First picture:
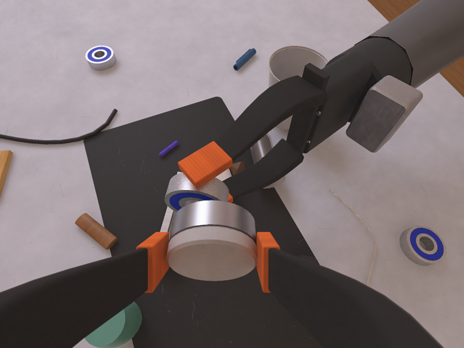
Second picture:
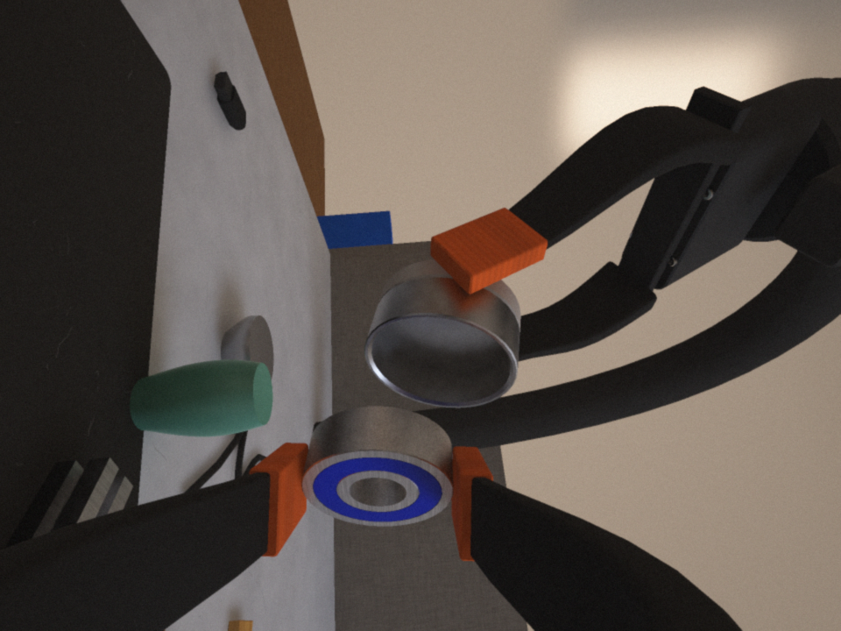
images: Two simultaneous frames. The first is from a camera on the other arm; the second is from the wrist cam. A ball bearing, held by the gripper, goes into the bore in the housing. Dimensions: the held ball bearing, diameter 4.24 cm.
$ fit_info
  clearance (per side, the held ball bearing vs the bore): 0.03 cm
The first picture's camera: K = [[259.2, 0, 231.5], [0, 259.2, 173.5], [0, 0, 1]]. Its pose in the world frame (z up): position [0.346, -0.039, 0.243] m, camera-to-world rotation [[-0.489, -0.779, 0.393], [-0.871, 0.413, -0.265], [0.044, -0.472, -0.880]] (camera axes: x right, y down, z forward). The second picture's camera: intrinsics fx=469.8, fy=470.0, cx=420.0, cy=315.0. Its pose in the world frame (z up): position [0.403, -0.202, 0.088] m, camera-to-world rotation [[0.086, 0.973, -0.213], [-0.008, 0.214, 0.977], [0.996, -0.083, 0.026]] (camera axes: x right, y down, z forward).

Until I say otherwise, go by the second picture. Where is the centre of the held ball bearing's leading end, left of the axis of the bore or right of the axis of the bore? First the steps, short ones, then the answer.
Leading end at (381, 449), bore at (439, 366)
Gap along the axis ≈ 23.2 mm
Pushed straight in, it lands at (397, 385)
Its miss has a component of 36.1 px left
Scale that way ≈ 3.12 px/mm
Offset = 36.1 / 3.12 = 11.6 mm
=> Left
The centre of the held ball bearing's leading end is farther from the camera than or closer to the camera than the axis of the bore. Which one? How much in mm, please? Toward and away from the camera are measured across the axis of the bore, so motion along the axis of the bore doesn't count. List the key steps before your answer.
The second picture: leading end at (381, 449), bore at (439, 366)
The first picture: leading end at (195, 205), bore at (214, 224)
Let g be the gap along the axis, d the offset away from the second picture's camera, and s the offset to the right in the second picture
s ≈ -11.6 mm
In the second picture it looks 27.8 mm out along the axis: 0.81 g + 0.58 d + 0.03 s = 27.8
In the first picture it looks -13.2 mm across the axis (right is positive): -0.98 d - 0.2 s = -13.2
Solving: g = 23.4 mm, d = 15.8 mm
=> Farther, 15.8 mm
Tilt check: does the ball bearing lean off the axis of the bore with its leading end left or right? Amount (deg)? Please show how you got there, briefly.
Leading end at (381, 449)
10 mm back along its center line: (378, 480)
If it were straight, that would be at (373, 481)
The difference has a component of 5.2 px right
At about 3.49 px/mm, that's 5.2 / 3.49 = 1.5 mm
Its rear end leans asin(1.5 / 10) = 9° that way, so its leading end points left
=> Left, 9 deg
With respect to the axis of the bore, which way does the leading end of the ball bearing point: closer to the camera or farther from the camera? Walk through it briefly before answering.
Leading end at (381, 449)
10 mm back along its center line: (378, 480)
If it were straight, that would be at (373, 481)
The difference has a component of 1.8 px closer to the camera
At about 1.34 px/mm, that's 1.8 / 1.34 = 1.3 mm
Its rear end leans asin(1.3 / 10) = 7° that way, so its leading end points farther from the camera
=> Farther
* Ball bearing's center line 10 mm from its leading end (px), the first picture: (198, 193)
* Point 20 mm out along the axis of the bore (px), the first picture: (215, 197)
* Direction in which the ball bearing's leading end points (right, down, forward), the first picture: [-0.12, 0.83, -0.55]
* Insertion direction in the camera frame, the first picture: [0.00, 0.73, -0.68]
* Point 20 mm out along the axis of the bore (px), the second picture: (428, 424)
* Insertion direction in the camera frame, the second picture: [0.18, -0.73, 0.66]
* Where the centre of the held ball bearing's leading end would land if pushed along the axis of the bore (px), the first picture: (192, 236)
